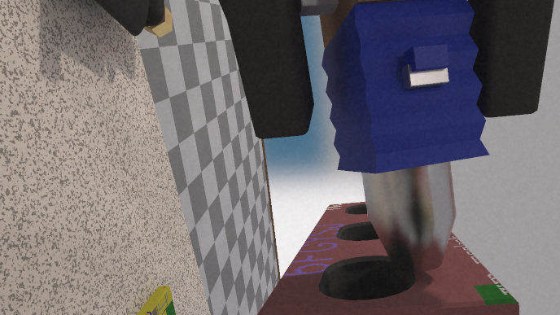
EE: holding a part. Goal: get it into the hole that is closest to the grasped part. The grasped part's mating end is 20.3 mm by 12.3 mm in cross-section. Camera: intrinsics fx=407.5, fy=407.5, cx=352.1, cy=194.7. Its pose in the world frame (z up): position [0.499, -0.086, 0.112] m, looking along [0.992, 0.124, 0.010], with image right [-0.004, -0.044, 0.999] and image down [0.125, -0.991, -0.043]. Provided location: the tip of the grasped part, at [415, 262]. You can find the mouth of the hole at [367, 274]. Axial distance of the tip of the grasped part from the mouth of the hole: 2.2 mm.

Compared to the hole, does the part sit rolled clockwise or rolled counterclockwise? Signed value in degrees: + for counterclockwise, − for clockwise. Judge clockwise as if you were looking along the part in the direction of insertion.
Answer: 16.6
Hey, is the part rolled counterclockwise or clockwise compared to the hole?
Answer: Counterclockwise
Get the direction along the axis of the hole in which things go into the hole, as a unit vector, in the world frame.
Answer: [0.24, -0.97, 0.05]
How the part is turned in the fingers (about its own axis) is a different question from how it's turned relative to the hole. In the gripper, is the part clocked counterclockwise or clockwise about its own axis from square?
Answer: Counterclockwise
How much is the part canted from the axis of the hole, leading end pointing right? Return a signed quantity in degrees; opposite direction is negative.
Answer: 3.1
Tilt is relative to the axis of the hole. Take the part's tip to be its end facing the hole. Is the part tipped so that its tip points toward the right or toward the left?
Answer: Its tip points toward the right.
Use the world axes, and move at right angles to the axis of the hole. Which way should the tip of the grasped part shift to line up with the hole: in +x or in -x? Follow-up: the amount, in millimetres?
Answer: 2.5 mm +x
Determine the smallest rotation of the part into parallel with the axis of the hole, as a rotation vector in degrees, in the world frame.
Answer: [3, 1, 0]
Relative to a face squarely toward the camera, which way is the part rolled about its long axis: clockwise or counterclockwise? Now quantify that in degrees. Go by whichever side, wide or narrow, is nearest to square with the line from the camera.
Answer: 20.9° counterclockwise
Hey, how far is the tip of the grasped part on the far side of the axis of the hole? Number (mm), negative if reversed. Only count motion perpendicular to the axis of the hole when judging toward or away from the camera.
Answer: -1.7
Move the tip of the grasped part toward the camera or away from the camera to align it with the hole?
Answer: Away
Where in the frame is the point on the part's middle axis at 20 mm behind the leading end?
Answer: [400, 149]
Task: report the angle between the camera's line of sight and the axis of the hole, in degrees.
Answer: 72.0
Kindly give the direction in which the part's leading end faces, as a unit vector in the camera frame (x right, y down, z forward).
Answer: [0.14, 0.98, 0.12]
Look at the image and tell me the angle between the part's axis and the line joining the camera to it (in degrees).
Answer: 72.9
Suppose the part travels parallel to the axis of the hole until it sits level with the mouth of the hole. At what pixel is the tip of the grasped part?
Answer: [416, 274]
